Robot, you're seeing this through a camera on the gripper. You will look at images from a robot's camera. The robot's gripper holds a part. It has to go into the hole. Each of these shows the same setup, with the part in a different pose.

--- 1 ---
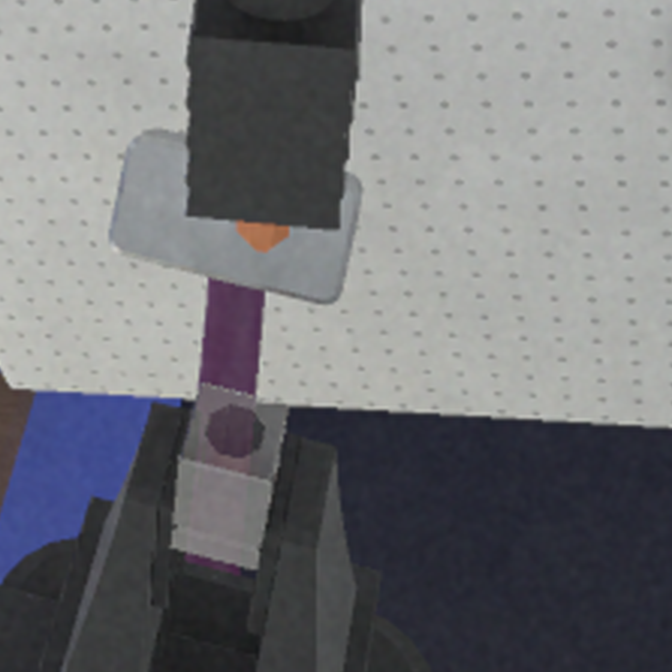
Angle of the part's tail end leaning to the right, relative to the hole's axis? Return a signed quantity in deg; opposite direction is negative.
-2.3

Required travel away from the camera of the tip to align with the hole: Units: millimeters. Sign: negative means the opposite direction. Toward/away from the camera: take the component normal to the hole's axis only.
-11.8

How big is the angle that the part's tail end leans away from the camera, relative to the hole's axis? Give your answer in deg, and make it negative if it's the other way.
-3.6

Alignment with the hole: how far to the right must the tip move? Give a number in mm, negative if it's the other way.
-0.1

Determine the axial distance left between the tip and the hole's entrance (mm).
22.2 mm

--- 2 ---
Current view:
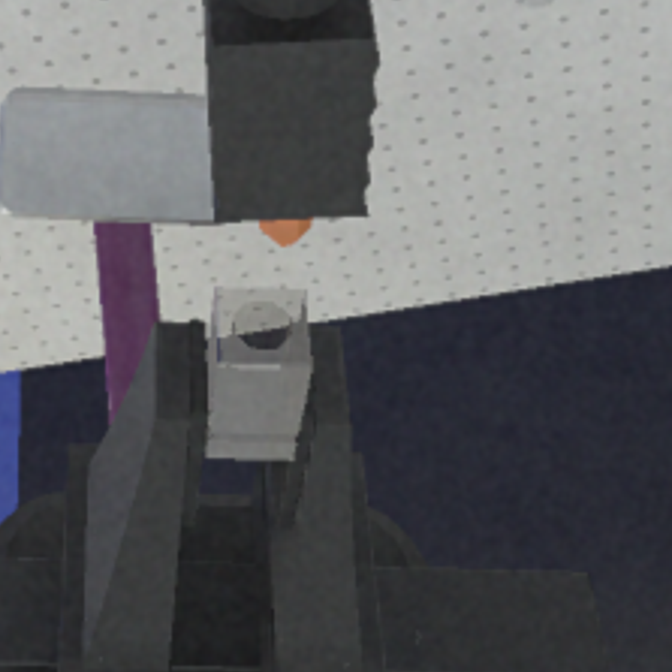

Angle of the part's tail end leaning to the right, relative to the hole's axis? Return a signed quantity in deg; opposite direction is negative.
-5.0

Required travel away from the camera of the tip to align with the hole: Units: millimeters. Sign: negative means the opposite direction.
-2.8

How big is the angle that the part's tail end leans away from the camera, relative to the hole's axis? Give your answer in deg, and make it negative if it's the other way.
-4.9

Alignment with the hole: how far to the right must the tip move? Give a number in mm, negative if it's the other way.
-0.9

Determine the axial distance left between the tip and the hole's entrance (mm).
14.2 mm

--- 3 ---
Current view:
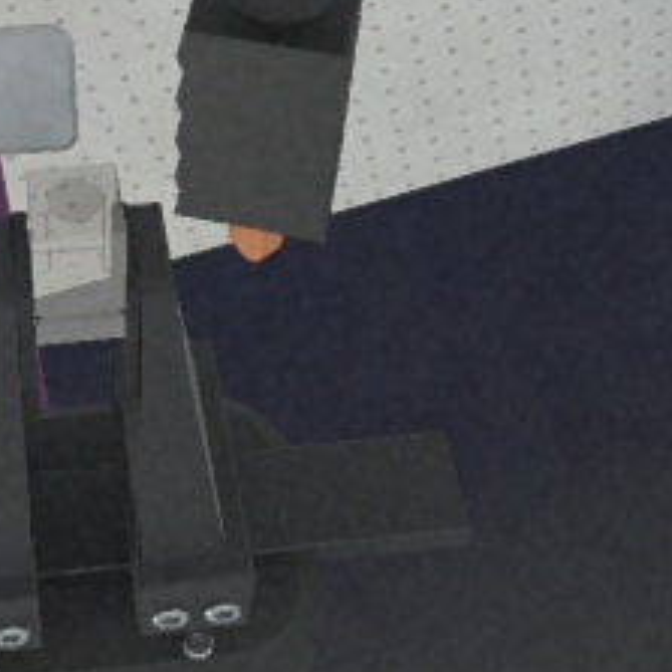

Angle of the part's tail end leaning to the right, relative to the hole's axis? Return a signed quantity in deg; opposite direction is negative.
-1.4

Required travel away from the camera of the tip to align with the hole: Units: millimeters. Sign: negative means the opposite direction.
7.9

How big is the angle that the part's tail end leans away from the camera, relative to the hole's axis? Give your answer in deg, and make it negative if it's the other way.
-1.6

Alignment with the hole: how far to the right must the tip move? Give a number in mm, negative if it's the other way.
-21.7

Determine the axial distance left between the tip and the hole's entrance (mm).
2.4 mm

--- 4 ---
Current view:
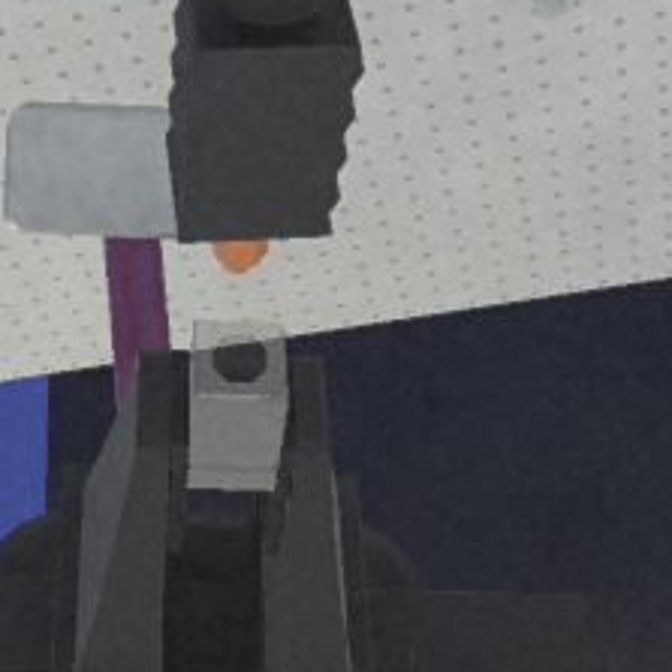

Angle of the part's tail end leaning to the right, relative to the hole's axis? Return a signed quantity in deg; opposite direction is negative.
0.7

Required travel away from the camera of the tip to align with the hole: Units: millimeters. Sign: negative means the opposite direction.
-0.7

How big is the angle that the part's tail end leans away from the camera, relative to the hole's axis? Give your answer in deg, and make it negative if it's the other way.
0.5

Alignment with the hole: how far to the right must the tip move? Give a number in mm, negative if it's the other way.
1.5

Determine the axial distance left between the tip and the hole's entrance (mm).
17.9 mm

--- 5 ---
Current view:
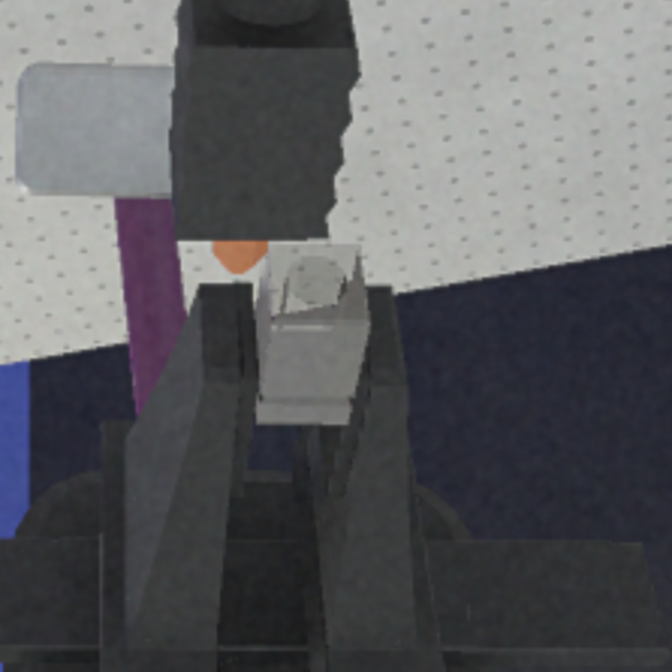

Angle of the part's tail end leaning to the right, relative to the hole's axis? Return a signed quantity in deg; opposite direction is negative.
0.0

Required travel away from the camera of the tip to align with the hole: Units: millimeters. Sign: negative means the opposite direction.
2.0

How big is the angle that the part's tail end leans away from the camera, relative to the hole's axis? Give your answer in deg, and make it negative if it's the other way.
0.0

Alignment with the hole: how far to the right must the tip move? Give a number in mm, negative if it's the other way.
9.4

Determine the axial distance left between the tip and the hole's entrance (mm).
2.9 mm

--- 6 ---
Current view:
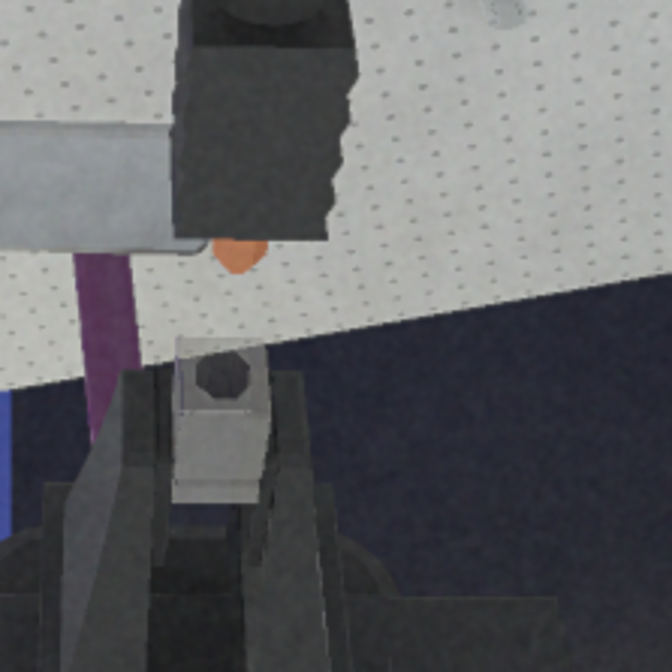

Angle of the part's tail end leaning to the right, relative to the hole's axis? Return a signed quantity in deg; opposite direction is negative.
0.0

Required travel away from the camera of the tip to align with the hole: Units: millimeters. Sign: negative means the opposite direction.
0.0

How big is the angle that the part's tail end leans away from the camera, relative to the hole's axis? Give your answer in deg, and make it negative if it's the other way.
0.0

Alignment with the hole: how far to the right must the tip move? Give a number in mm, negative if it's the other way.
0.0

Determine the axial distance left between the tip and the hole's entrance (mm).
22.9 mm
